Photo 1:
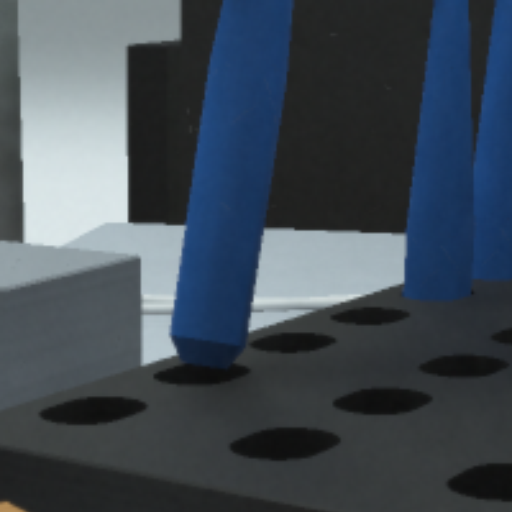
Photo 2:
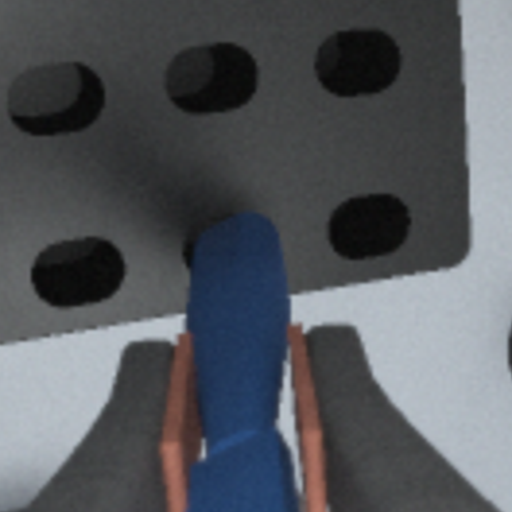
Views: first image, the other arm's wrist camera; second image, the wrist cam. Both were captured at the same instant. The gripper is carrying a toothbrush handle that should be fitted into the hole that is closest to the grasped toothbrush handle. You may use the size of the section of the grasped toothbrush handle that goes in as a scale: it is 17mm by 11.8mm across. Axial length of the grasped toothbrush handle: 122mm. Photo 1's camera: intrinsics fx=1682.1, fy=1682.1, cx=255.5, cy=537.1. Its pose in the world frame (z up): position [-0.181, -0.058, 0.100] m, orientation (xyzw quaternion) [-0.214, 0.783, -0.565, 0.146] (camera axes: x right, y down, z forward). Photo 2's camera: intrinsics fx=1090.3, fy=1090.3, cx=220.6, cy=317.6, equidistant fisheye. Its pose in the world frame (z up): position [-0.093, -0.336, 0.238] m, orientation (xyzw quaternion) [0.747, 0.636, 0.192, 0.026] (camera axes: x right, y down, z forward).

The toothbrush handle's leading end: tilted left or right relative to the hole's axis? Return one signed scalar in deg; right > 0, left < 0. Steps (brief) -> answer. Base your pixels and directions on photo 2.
Leading end at (236, 242)
50 mm back along its center line: (238, 325)
If it were straight, that would be at (324, 314)
The difference has a component of 83.0 px left
At about 6.32 px/mm, that's 83.0 / 6.32 = 13.1 mm
Its back end leans asin(13.1 / 50) = 15° that way, so its leading end points right
=> +15
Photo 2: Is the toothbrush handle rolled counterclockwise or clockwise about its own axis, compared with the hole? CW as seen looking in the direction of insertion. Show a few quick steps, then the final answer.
Across its leading end, its midline runs from (213, 254) to (260, 231)
Matched to the hole, that would run from (210, 245) to (262, 240)
So it's rolled about 22° counterclockwise
=> counterclockwise
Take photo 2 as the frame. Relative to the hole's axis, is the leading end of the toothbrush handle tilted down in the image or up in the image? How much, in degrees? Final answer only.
1° up
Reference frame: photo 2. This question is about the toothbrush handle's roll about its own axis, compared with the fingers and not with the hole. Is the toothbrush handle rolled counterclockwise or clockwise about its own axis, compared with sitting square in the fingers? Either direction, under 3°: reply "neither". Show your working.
Across its leading end, its midline runs from (213, 254) to (260, 231)
Square in the fingers, that would run from (210, 245) to (262, 240)
So it's rolled about 22° counterclockwise
=> counterclockwise
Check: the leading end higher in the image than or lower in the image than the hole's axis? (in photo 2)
higher
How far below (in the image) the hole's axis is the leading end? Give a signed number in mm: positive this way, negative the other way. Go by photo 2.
-1.5
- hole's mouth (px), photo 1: (202, 373)
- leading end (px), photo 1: (204, 365)
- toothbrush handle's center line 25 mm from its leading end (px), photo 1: (227, 212)
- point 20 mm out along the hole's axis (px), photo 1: (202, 251)
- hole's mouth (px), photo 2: (228, 248)
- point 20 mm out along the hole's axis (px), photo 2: (257, 273)
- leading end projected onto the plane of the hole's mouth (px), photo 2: (234, 240)
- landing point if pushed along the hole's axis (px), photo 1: (204, 375)
